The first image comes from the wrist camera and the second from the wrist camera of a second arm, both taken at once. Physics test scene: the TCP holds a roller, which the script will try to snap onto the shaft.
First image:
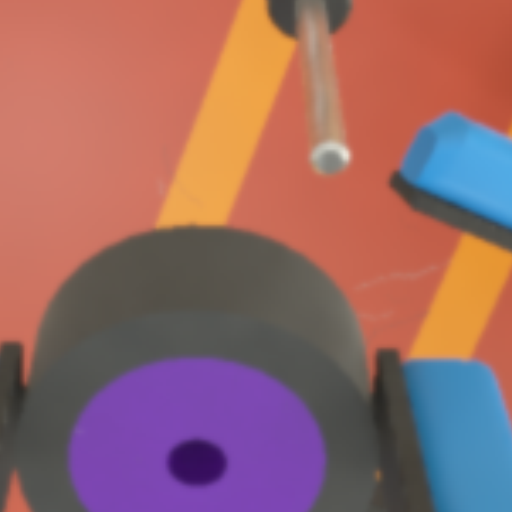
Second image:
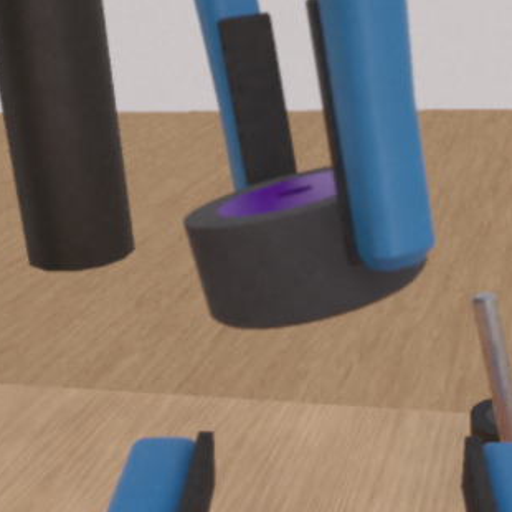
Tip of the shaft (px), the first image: (330, 161)
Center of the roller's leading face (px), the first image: (200, 362)
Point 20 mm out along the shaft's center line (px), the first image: (347, 295)
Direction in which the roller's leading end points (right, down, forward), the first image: [0.01, -0.45, 0.89]
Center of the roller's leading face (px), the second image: (319, 288)
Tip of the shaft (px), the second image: (482, 295)
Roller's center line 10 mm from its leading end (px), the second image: (300, 214)
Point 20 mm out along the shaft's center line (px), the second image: (450, 142)
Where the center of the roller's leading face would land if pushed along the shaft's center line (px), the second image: (329, 325)
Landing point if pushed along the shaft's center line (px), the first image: (201, 328)
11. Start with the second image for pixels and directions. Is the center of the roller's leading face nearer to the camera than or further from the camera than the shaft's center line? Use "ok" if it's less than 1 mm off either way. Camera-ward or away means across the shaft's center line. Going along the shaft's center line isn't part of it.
Further
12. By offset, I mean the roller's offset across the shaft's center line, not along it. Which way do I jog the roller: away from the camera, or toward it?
toward
